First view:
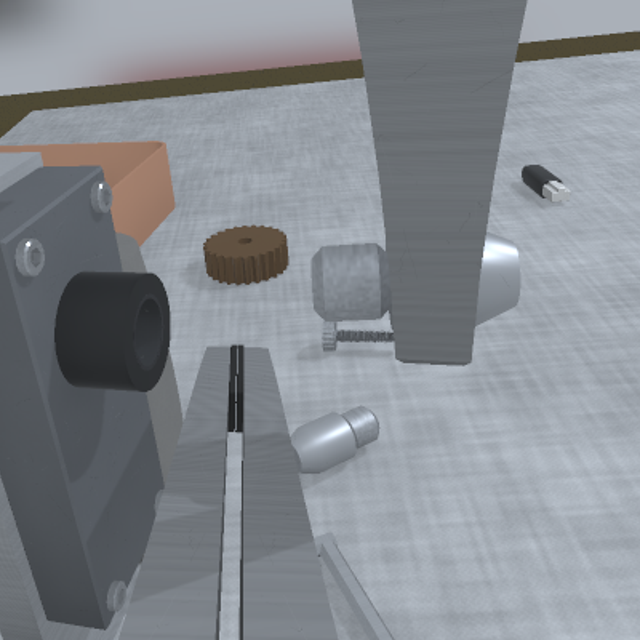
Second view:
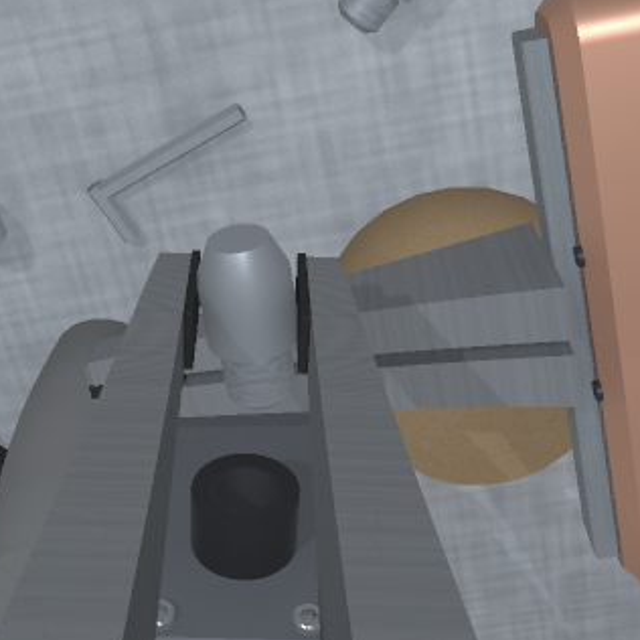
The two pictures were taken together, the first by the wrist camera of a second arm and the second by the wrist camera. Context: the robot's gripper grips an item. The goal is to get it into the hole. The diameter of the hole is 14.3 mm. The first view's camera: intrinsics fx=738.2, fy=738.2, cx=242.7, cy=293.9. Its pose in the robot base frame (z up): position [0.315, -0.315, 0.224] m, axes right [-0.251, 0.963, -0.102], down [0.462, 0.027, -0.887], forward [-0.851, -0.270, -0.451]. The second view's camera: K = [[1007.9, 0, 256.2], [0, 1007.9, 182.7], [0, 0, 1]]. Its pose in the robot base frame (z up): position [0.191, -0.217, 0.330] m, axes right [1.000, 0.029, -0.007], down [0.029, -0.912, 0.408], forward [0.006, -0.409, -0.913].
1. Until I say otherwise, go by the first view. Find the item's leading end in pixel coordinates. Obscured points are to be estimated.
x=312, y=284
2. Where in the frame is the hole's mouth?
x=149, y=332
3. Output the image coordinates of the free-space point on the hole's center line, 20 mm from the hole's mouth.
x=240, y=336
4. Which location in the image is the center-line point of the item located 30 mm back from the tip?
x=479, y=275
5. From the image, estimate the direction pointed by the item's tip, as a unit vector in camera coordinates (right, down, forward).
[-0.99, 0.05, 0.13]
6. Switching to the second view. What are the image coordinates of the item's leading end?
x=262, y=393
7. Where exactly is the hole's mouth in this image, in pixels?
x=245, y=489
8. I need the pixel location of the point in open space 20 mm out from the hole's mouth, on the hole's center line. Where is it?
x=247, y=417
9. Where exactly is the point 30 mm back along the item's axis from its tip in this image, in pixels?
x=242, y=264
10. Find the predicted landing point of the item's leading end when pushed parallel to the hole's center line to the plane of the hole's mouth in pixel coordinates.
x=257, y=532
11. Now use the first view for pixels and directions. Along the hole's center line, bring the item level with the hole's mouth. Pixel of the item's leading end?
x=133, y=280
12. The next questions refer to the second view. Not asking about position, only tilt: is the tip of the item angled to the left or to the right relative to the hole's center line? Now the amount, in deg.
right, 9°
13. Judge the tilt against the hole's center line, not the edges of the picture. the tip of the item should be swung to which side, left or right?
left
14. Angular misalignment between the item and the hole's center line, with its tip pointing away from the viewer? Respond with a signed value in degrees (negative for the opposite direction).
0
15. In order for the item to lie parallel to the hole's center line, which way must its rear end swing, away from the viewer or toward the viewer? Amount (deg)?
0°
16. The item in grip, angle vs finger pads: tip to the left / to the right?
right
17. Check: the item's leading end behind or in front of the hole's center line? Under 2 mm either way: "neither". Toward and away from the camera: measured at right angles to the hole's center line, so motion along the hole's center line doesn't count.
in front
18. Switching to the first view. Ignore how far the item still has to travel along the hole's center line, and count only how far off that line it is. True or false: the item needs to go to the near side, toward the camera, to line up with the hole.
False
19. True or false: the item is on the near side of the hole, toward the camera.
True
